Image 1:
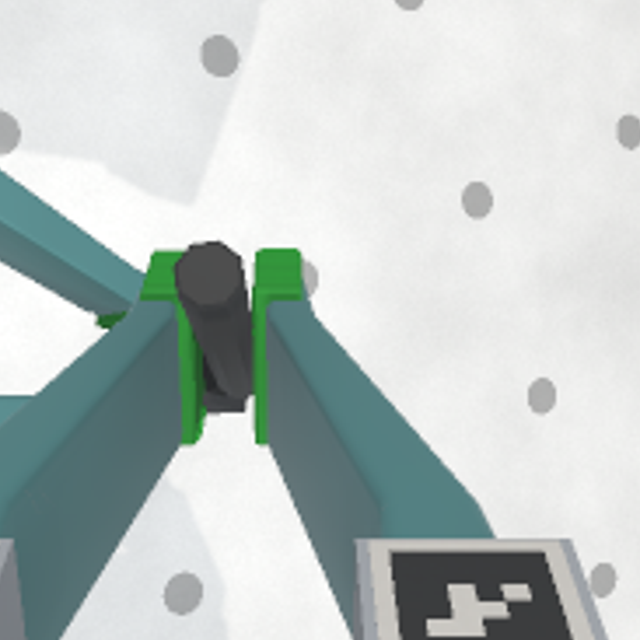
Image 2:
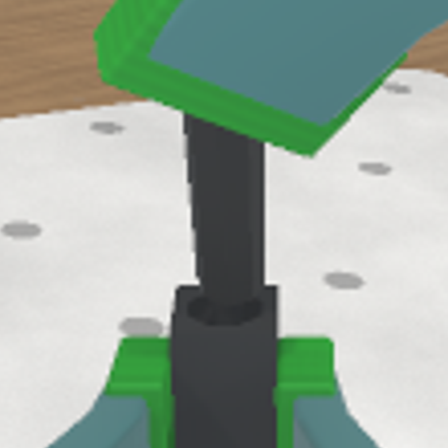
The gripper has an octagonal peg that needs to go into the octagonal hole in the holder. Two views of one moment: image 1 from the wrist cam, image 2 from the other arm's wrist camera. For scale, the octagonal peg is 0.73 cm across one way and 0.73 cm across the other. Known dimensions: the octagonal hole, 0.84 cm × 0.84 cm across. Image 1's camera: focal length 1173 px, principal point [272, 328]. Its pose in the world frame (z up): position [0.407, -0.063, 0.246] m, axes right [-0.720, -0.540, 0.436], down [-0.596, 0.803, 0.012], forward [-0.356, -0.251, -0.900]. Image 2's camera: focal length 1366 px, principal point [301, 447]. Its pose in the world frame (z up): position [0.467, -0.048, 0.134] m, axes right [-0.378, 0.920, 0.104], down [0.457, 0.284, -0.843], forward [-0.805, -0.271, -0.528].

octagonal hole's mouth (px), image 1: [220, 370]
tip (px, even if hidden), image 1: [240, 377]
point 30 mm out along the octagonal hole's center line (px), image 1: [305, 357]
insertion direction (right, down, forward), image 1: [-0.45, 0.09, 0.89]
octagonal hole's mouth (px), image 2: [225, 308]
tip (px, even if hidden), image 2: [231, 281]
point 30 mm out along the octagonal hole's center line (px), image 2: [216, 40]
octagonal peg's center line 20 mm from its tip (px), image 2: [225, 162]
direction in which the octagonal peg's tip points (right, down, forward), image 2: [-0.02, 0.49, 0.87]
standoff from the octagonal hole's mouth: 2.0 mm
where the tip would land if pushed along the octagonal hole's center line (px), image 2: [231, 296]
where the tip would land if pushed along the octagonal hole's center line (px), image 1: [235, 377]

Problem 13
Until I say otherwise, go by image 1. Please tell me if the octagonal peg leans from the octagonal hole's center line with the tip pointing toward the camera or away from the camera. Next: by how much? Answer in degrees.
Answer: away, 26.7 deg

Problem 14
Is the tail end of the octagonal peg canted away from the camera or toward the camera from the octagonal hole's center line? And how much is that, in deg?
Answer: toward, 26.7 deg

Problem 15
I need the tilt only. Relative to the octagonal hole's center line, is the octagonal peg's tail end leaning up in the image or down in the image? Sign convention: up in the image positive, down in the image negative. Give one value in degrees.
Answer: 8.6

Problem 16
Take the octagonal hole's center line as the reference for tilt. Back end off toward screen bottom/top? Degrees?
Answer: Toward screen top, 8.6°

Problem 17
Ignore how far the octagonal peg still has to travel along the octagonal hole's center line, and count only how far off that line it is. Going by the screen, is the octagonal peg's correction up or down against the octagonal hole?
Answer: The correction is up on the screen.

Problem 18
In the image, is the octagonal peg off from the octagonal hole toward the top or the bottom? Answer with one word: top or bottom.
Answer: bottom

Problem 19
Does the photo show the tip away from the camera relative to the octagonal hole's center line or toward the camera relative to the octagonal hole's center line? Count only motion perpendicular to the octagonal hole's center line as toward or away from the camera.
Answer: away

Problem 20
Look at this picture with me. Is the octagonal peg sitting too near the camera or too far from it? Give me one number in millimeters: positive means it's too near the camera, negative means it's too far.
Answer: -2.5 mm

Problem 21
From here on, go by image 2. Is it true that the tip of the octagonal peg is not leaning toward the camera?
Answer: Yes

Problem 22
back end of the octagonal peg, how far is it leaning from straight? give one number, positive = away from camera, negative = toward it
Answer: -27.9°
